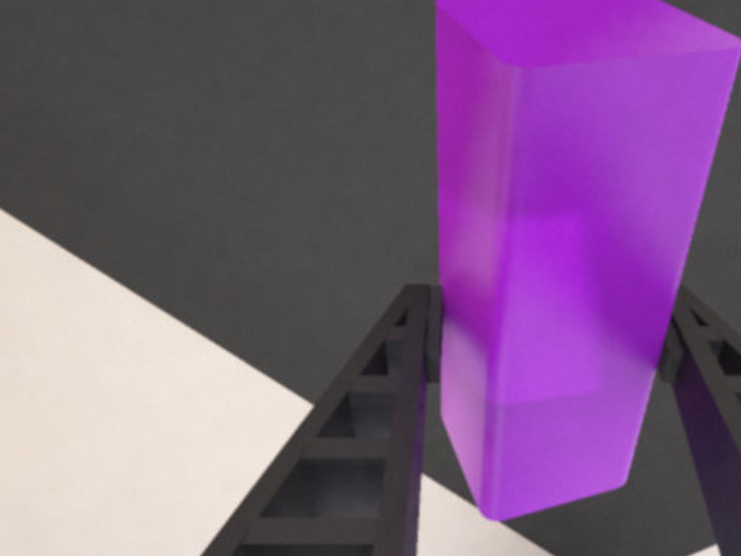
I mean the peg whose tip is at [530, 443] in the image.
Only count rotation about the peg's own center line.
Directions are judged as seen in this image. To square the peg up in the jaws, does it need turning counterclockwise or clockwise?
clockwise
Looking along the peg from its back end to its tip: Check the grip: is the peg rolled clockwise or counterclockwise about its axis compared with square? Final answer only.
counterclockwise
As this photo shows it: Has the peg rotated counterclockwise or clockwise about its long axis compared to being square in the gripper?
counterclockwise
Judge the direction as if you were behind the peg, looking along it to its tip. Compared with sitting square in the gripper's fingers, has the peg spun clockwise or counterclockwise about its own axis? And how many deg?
counterclockwise, 18.4°
